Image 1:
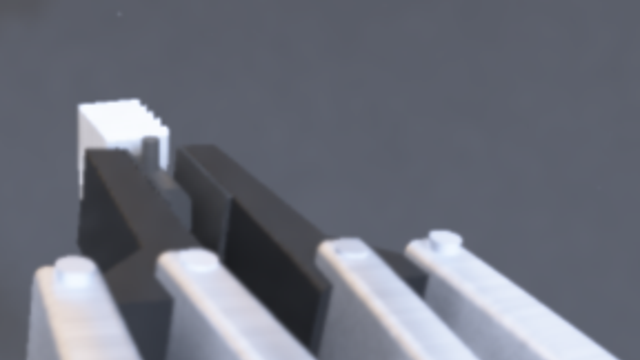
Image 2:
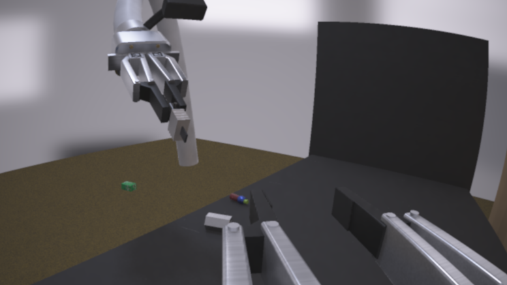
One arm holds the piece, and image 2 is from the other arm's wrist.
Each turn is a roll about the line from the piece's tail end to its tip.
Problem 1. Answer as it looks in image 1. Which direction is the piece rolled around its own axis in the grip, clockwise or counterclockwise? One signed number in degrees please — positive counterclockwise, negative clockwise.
4

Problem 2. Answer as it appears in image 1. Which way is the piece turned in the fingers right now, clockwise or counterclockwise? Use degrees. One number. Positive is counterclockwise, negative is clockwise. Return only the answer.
4

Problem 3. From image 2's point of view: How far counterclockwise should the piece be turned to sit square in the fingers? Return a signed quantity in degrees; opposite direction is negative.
4

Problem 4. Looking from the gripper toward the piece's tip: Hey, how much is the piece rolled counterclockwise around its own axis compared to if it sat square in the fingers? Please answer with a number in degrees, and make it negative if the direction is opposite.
4
